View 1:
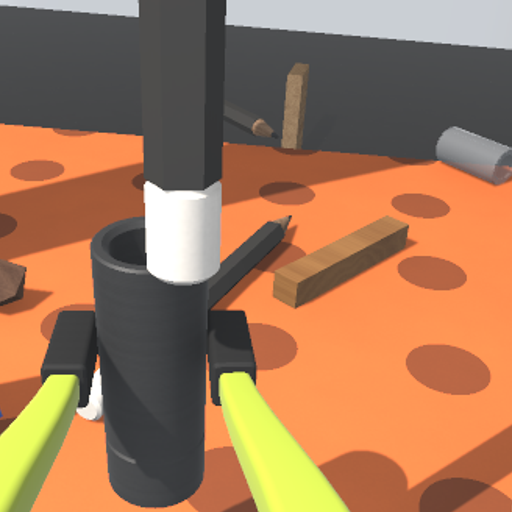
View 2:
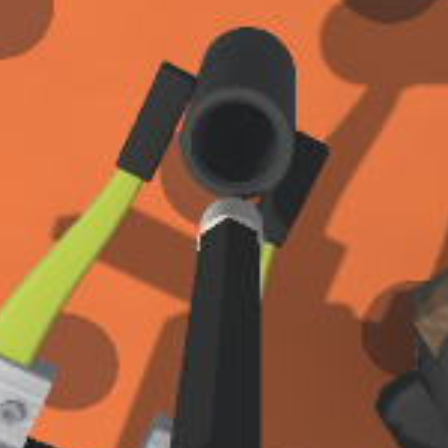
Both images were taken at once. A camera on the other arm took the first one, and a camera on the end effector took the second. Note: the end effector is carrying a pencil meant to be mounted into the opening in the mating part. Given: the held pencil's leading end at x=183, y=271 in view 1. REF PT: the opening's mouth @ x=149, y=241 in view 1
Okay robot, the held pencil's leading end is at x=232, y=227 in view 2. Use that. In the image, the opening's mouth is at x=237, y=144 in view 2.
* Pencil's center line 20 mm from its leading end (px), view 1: x=182, y=131
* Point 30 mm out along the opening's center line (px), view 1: x=144, y=43
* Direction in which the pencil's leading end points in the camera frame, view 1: [-0.01, 0.87, 0.49]
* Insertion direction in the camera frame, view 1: [-0.02, 0.83, 0.55]
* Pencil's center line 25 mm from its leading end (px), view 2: x=229, y=269
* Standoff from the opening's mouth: 0.0018 m
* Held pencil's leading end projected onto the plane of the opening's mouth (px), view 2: x=232, y=223
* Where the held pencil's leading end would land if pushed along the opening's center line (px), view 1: x=183, y=282
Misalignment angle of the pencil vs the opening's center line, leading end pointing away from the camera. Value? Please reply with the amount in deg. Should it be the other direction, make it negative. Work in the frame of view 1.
-4
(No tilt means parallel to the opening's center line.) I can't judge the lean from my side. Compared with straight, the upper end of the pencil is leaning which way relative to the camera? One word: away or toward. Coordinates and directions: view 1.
away
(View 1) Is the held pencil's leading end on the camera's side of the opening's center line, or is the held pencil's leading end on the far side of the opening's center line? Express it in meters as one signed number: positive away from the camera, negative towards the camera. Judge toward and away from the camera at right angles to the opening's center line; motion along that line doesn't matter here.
-0.0123
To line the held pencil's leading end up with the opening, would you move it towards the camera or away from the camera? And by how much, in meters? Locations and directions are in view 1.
0.0123 m away
